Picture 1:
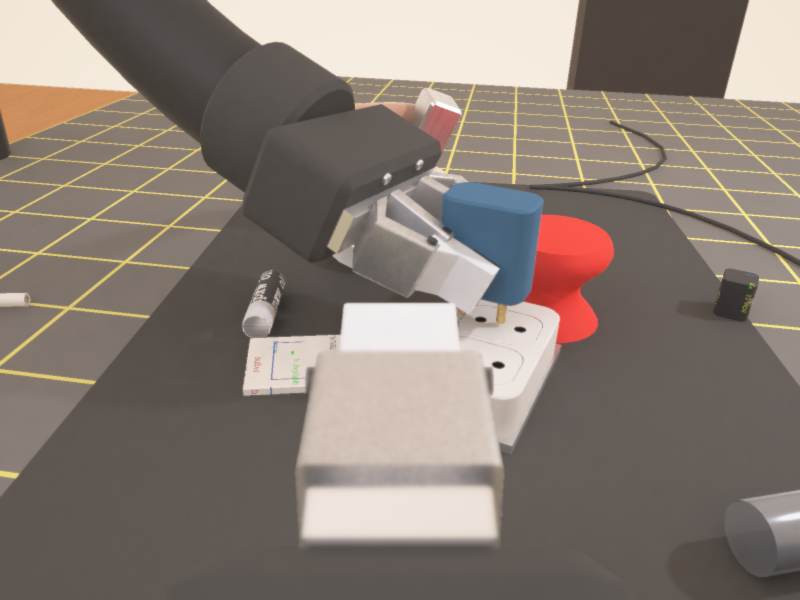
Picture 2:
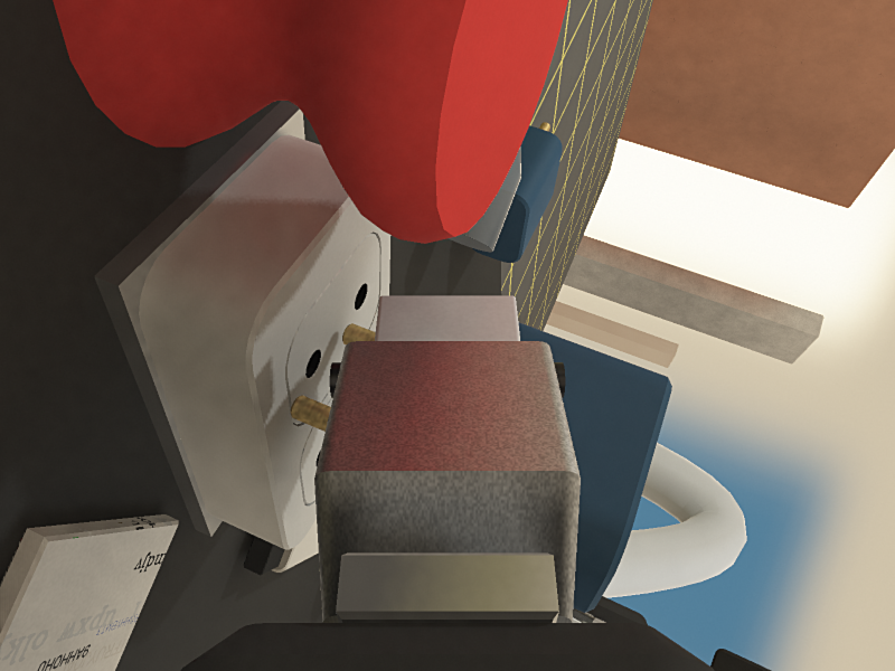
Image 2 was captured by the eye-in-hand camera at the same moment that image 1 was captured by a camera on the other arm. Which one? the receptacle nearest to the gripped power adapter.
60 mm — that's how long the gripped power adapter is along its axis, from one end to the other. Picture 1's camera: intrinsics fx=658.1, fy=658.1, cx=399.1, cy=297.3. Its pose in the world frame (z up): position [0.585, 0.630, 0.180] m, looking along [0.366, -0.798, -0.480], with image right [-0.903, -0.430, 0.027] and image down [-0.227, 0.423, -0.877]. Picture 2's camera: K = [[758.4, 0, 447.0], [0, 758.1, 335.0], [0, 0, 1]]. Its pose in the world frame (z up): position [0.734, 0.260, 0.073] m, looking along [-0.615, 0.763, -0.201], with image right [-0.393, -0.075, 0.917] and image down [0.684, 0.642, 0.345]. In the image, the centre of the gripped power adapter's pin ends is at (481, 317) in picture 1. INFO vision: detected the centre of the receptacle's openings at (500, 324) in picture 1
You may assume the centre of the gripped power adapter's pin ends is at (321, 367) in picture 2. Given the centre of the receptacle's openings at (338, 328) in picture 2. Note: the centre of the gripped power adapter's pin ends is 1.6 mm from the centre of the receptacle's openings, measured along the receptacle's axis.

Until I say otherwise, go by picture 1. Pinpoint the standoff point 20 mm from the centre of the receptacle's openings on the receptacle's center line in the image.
(504, 286)
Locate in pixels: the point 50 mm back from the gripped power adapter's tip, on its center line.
(491, 216)
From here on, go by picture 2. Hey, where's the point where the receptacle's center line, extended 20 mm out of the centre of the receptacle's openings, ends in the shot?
(433, 365)
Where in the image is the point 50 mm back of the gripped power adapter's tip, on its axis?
(579, 471)
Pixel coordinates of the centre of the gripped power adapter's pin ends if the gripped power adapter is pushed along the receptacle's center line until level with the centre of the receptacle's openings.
(314, 364)
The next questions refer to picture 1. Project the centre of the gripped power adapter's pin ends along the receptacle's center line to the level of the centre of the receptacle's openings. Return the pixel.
(480, 320)
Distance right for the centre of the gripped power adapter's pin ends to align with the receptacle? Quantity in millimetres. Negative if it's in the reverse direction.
+9.1
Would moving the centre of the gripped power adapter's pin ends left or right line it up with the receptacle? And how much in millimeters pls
Right, 9.1 mm
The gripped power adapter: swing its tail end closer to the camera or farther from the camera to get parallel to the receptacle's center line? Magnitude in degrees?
0°
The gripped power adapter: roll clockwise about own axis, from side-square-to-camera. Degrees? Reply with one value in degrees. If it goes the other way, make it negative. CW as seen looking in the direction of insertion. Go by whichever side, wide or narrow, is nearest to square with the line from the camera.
+17
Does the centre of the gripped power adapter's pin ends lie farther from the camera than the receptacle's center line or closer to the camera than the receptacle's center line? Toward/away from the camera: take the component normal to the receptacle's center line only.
Farther
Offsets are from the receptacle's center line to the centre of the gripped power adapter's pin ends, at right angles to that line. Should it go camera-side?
Yes.
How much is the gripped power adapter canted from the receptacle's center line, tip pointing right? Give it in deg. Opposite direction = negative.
0
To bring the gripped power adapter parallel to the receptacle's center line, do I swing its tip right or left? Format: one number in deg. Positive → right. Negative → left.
0
